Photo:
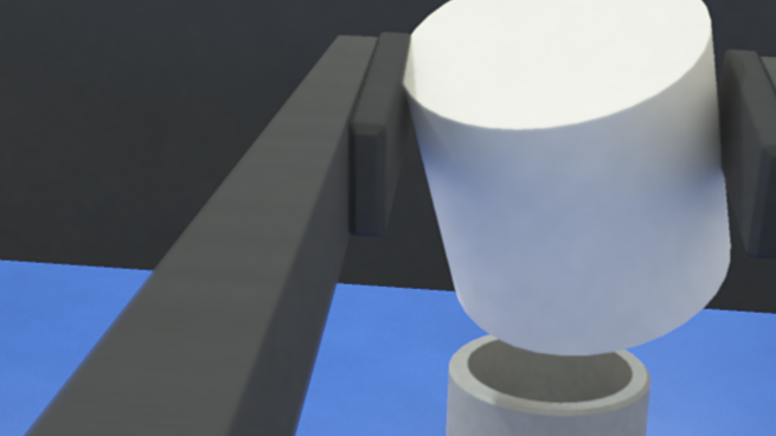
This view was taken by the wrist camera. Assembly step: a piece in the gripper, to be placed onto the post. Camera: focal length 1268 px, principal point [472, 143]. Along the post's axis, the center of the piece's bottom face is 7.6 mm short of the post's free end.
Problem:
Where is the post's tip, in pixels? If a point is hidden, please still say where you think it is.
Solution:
[549, 366]

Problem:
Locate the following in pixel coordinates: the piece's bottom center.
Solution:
[590, 259]

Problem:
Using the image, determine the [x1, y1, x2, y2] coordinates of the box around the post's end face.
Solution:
[449, 328, 650, 411]

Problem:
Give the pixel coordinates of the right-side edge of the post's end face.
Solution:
[651, 375]

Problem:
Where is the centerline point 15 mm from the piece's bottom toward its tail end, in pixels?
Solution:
[561, 91]

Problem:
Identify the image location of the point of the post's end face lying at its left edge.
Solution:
[449, 358]

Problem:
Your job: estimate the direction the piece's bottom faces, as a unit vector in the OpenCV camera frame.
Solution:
[0.18, 0.81, 0.56]

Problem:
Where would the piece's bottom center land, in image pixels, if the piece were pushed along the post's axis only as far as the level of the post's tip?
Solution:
[583, 354]

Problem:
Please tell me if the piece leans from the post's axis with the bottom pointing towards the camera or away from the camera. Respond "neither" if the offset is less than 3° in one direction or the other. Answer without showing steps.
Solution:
away

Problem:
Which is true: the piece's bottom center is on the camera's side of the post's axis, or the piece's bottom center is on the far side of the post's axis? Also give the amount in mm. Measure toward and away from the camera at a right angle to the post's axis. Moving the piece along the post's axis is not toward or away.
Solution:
far side, 2.8 mm

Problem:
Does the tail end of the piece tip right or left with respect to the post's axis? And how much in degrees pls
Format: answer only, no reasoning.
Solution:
left, 11°

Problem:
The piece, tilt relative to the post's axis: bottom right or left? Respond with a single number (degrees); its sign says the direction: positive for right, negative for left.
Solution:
+11

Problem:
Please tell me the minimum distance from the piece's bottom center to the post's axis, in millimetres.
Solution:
3.7 mm
